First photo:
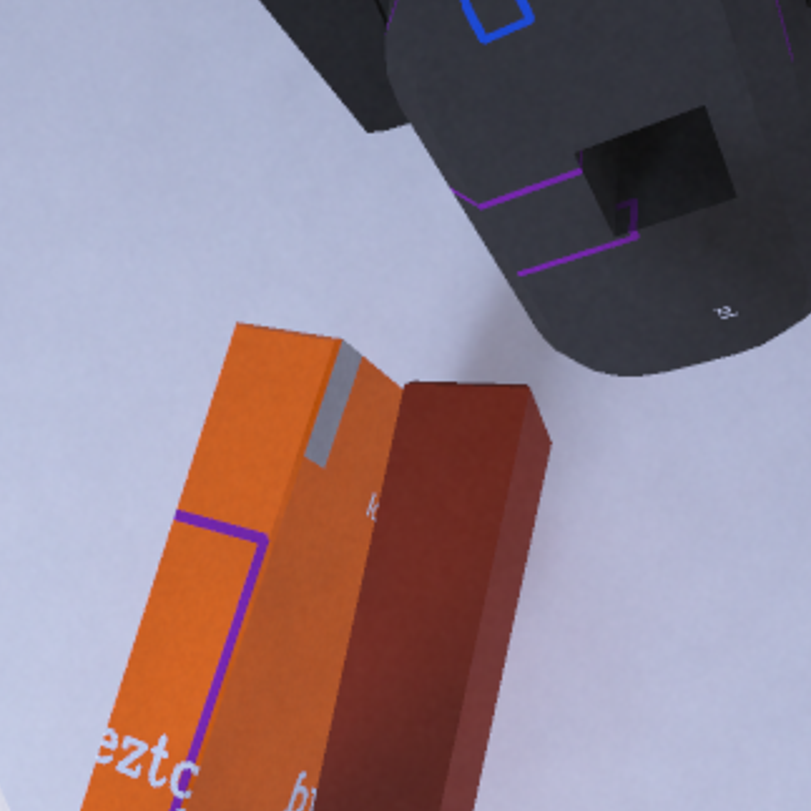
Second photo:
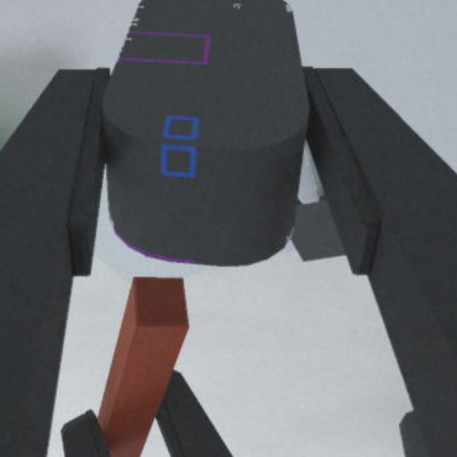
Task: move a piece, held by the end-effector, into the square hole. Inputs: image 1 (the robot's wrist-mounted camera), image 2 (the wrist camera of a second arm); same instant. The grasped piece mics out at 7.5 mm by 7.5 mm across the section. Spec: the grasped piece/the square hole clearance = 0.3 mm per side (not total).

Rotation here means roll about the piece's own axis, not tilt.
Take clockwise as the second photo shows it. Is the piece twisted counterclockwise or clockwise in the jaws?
clockwise
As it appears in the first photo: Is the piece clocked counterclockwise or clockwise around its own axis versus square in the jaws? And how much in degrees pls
counterclockwise, 22°
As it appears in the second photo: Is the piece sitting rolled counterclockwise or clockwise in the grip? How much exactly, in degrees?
clockwise, 22°
